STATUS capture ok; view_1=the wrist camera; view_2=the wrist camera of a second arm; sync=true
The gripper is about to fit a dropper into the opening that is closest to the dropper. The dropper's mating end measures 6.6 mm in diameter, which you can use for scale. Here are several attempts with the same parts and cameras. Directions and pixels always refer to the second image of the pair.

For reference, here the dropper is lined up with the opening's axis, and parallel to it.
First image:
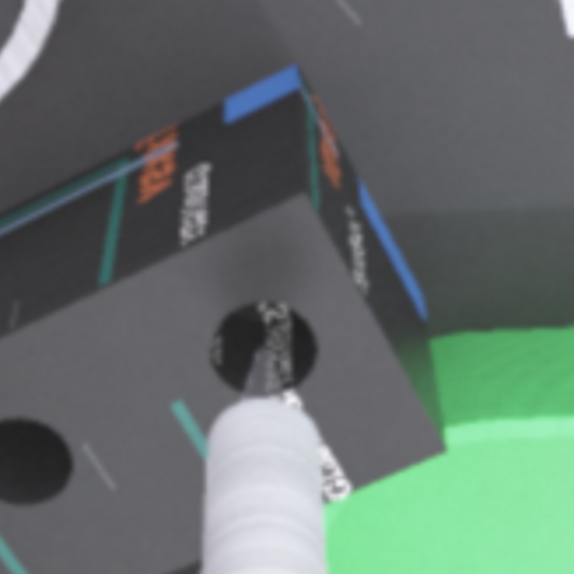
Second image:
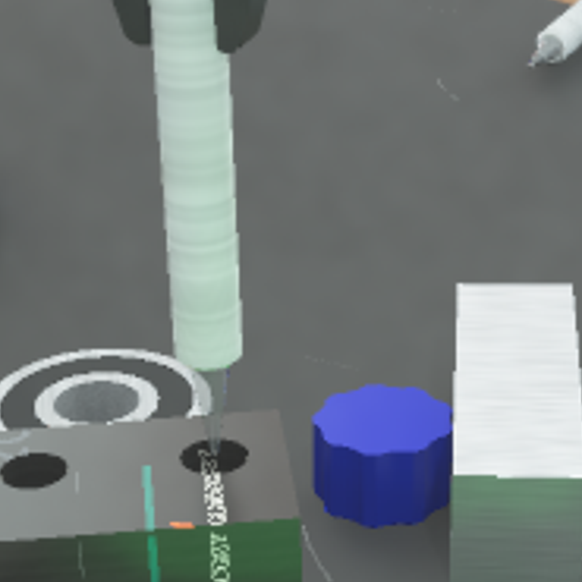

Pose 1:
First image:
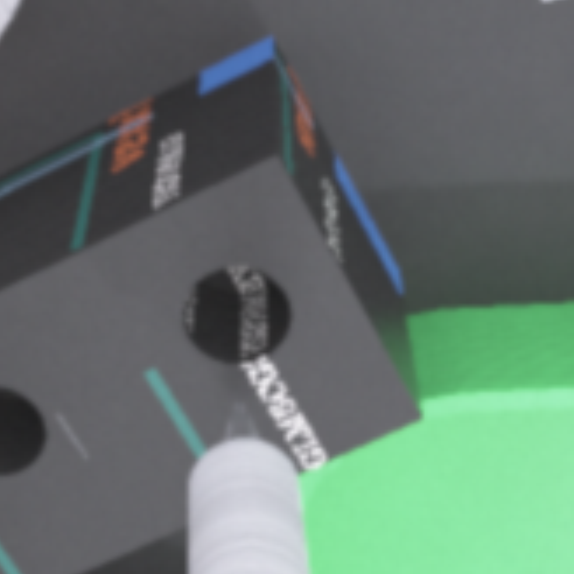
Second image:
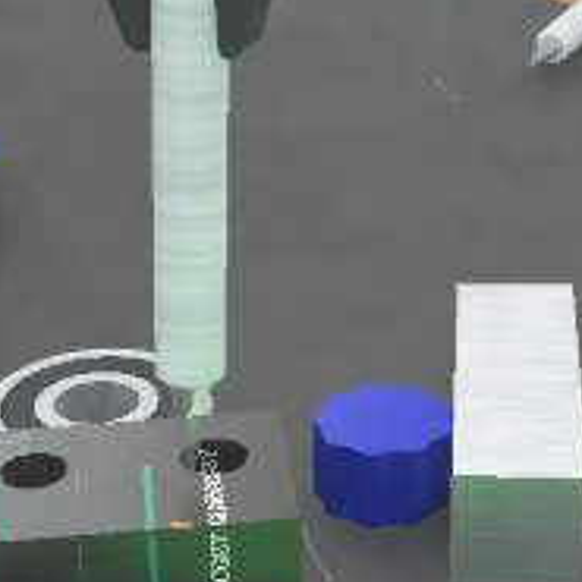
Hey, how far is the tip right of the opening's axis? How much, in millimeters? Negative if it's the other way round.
-4.1

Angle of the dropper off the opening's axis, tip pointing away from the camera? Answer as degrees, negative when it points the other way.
-3
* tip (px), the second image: (190, 476)
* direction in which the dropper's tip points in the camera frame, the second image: [0.00, 0.86, 0.52]

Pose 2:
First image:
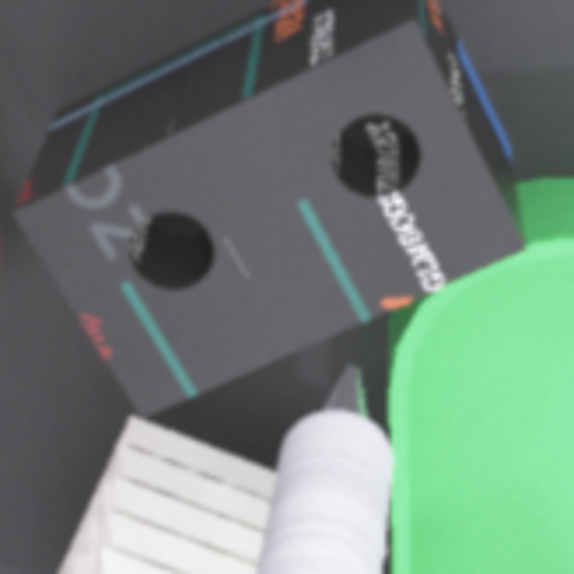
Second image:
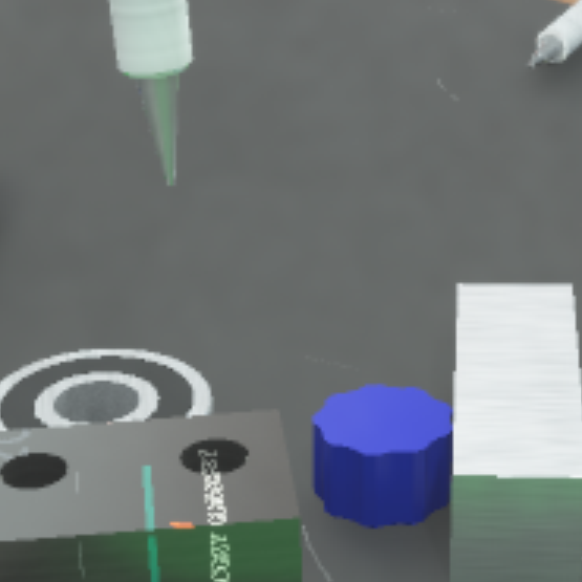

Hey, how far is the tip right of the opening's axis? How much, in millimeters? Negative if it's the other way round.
-4.2

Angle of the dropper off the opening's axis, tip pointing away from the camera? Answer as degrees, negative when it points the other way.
-2
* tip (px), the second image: (170, 184)
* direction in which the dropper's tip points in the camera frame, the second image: [0.11, 0.84, 0.53]

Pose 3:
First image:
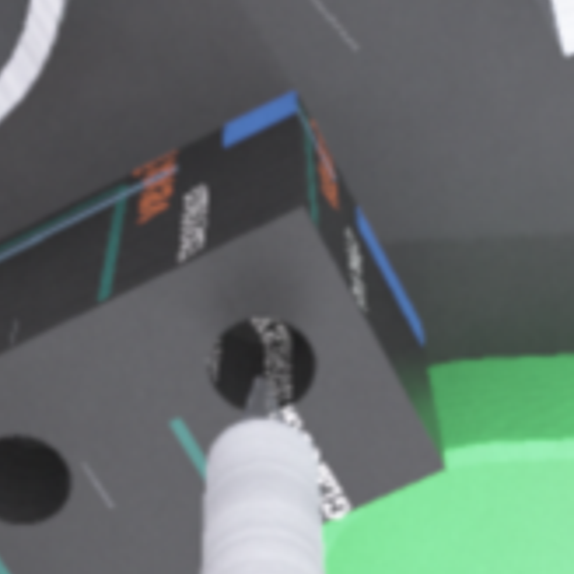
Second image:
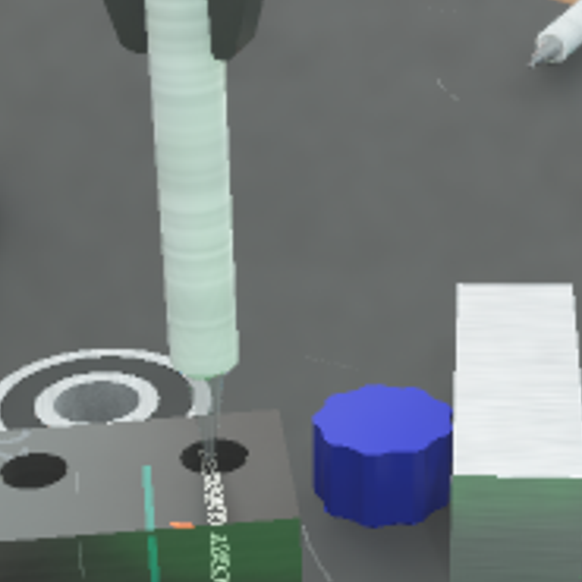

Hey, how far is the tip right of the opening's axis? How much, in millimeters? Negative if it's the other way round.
-0.8

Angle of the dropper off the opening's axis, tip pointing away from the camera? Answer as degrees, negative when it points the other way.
0
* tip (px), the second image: (209, 459)
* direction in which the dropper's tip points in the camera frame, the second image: [0.05, 0.82, 0.56]

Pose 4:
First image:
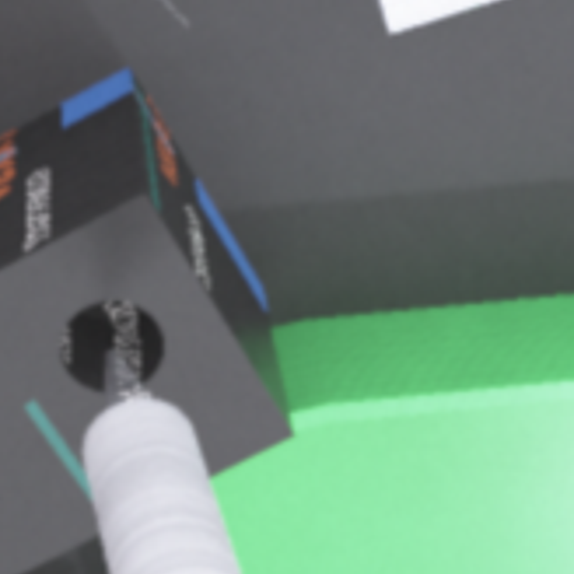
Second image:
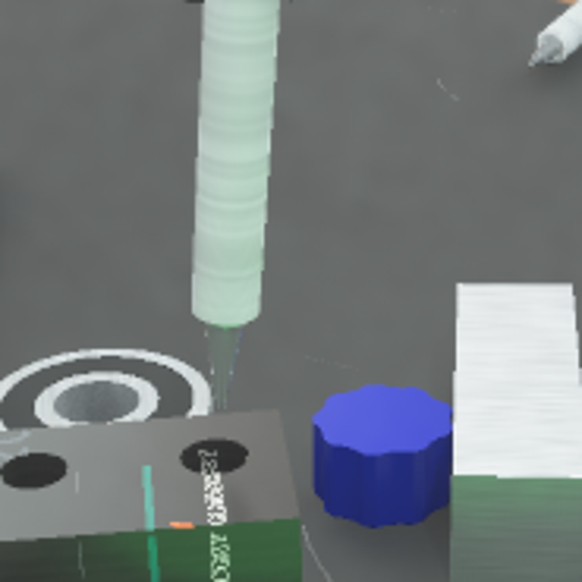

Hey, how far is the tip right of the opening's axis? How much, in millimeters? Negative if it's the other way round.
+1.3

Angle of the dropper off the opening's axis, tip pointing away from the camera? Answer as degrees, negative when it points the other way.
+3
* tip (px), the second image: (219, 407)
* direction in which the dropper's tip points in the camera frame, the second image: [-0.04, 0.80, 0.60]

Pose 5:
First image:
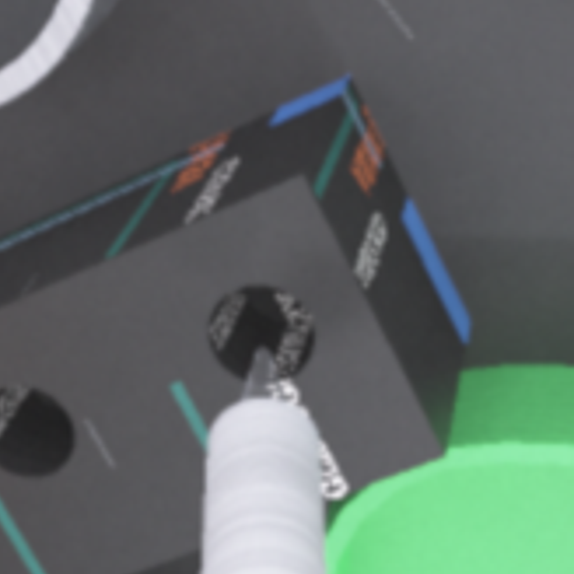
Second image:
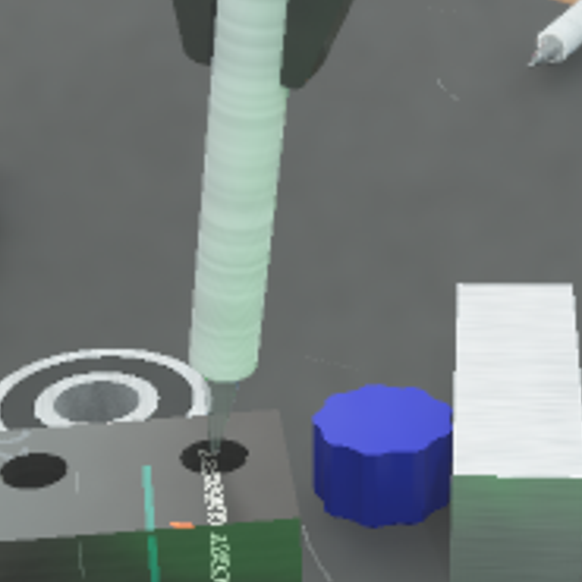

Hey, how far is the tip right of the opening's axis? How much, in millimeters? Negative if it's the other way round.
0.0

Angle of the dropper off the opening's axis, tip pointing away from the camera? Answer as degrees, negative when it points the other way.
+9
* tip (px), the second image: (213, 451)
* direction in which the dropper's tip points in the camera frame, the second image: [-0.07, 0.73, 0.68]
